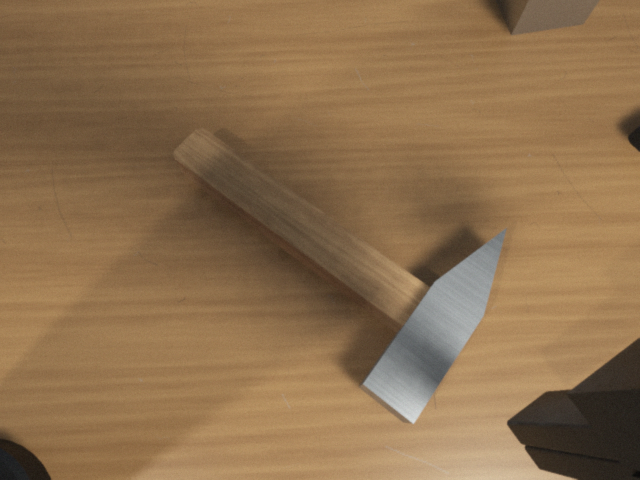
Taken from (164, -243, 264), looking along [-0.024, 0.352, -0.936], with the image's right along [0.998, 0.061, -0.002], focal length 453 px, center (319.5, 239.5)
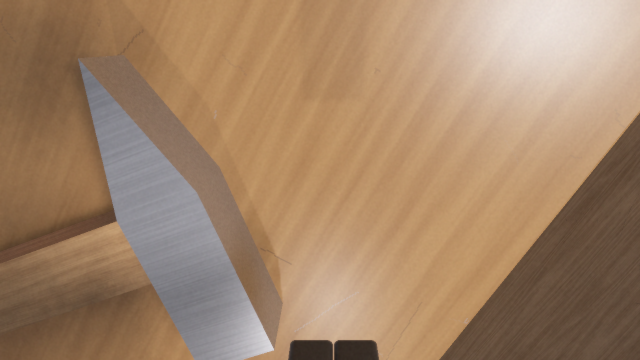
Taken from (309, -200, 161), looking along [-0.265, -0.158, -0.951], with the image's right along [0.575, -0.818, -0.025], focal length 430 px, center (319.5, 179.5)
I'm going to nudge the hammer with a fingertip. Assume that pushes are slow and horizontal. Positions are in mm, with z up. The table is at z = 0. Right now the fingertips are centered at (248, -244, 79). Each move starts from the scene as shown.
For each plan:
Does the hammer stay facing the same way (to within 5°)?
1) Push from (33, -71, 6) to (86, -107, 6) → Yes.
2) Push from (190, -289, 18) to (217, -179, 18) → Yes.
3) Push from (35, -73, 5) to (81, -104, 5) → Yes.
